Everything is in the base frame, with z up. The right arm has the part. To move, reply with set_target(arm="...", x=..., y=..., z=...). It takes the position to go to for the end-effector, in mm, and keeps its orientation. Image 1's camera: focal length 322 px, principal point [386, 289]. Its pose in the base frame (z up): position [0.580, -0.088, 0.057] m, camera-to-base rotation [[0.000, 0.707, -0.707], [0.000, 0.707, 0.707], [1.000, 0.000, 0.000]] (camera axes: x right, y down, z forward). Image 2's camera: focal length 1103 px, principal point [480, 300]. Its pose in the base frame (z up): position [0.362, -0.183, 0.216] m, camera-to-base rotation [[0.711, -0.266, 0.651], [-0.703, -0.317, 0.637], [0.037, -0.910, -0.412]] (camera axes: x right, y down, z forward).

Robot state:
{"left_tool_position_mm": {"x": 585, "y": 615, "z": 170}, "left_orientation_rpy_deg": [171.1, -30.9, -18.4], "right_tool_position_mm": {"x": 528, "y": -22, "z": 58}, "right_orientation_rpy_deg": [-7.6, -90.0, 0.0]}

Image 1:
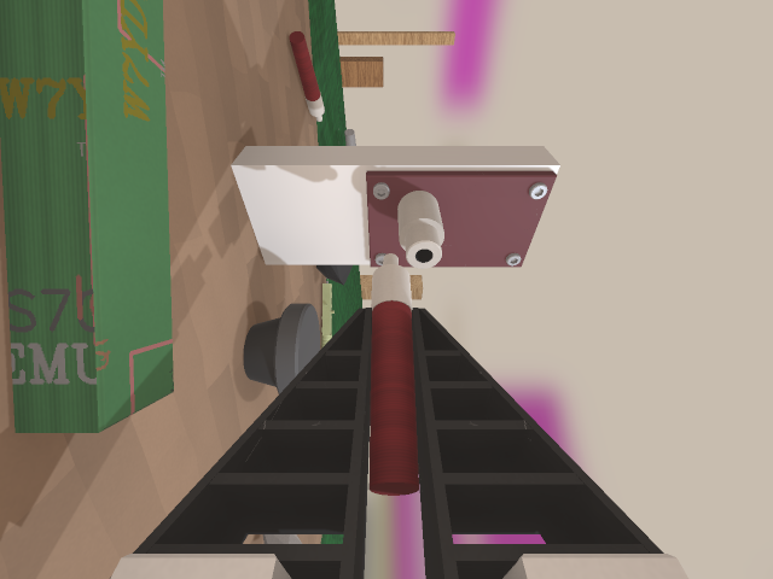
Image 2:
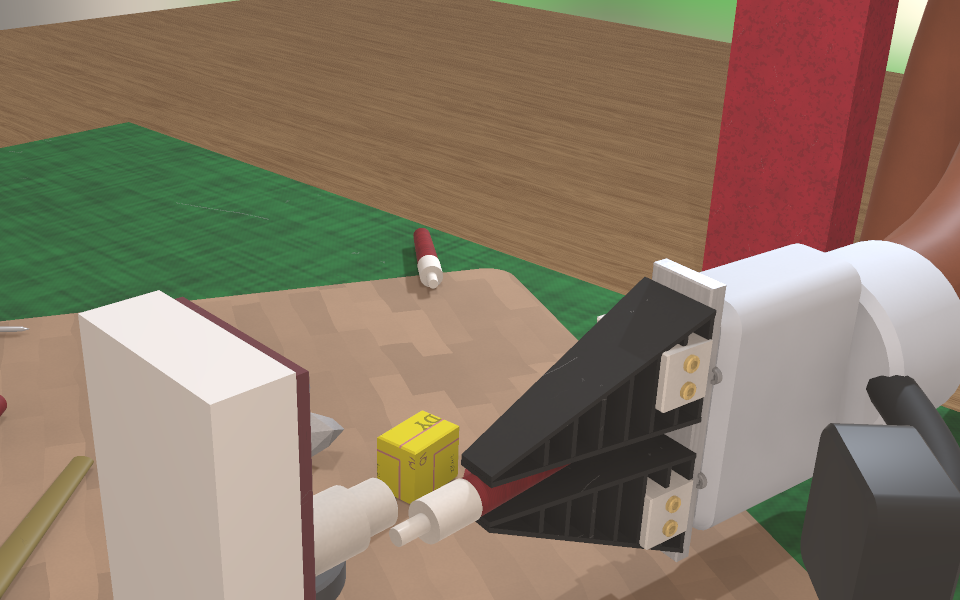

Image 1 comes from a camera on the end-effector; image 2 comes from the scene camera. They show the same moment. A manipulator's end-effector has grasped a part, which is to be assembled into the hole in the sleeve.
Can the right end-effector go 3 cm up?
set_target(arm="right", x=528, y=-22, z=88)
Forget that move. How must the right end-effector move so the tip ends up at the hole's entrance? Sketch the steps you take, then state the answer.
Now at {"x": 528, "y": -22, "z": 58}
Move by {"x": -3, "y": 1, "z": 11}
x: 528 - 3 = 525
y: -22 + 1 = -21
z: 58 + 11 = 69
So: set_target(arm="right", x=525, y=-21, z=69)
